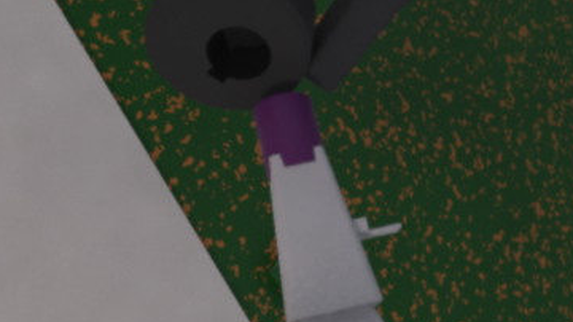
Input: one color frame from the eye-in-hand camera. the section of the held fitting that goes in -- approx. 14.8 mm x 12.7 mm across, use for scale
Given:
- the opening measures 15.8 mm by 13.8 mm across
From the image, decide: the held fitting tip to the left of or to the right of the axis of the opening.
right
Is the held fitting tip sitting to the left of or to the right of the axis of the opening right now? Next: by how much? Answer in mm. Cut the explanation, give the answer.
11.1 mm right
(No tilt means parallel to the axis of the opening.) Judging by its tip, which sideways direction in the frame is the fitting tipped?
Left
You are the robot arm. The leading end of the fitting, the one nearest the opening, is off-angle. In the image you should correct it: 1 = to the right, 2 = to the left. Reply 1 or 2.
1
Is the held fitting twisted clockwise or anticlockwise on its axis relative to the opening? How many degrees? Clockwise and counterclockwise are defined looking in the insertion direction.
38 degrees anticlockwise
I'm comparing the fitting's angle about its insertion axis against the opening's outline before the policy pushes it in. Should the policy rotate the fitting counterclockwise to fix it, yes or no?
No.
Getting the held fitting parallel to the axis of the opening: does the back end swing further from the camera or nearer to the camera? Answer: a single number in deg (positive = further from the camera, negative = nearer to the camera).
-24
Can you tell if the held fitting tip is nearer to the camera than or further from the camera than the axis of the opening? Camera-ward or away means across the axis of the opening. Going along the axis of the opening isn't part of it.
further
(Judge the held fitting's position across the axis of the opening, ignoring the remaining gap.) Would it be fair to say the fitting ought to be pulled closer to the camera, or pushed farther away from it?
pulled
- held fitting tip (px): [281, 104]
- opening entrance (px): [238, 54]
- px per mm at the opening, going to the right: 4.8
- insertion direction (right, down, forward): [0.10, -0.61, 0.78]
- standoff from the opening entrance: 4.1 mm
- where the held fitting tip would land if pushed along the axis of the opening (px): [283, 92]
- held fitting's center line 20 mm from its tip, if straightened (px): [270, 173]
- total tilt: 33 degrees
